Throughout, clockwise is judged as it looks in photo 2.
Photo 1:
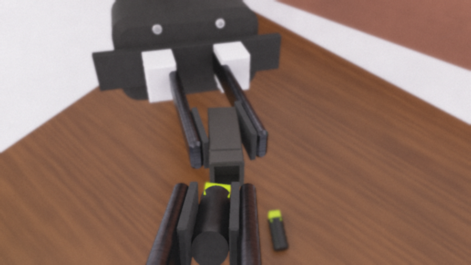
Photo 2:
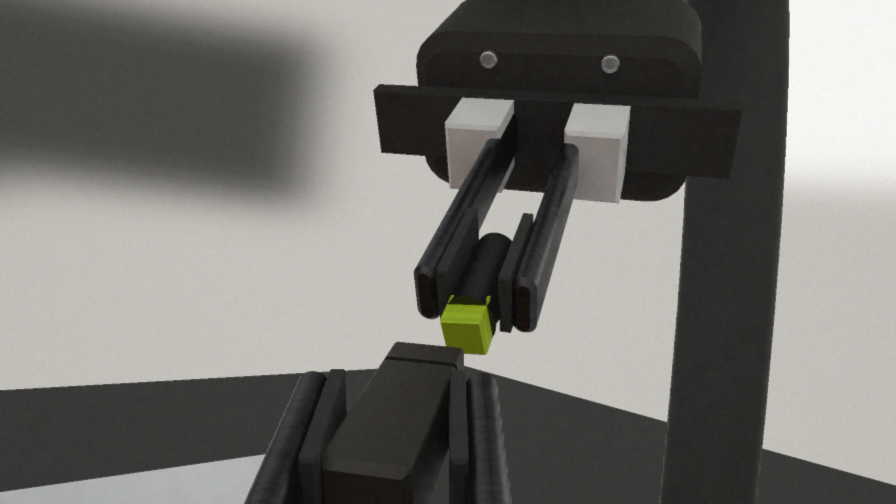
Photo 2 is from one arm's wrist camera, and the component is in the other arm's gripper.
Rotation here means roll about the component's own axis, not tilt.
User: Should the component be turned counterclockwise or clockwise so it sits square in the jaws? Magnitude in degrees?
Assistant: 7° clockwise
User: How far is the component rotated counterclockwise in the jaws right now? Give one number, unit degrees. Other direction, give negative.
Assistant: +7
